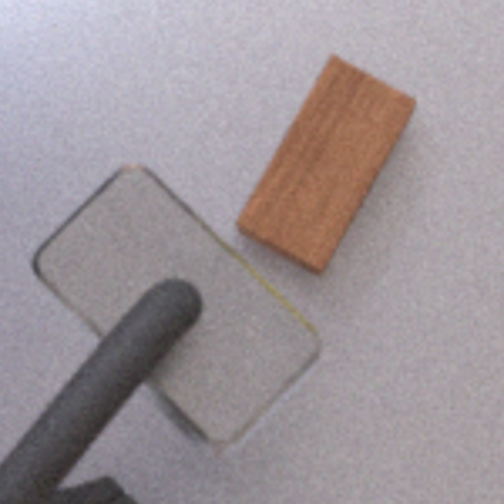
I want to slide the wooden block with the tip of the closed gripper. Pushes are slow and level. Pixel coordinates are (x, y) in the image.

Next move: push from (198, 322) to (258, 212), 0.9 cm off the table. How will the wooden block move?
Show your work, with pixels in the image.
In the image, it goes mostly up.
The center of mass is at (326, 166).
The push's line passes left of the center of mass.
Pushing up, left of the center of mass, turns it clockwise.
Answer: It slides, and turns clockwise by about 15° (seen from above).
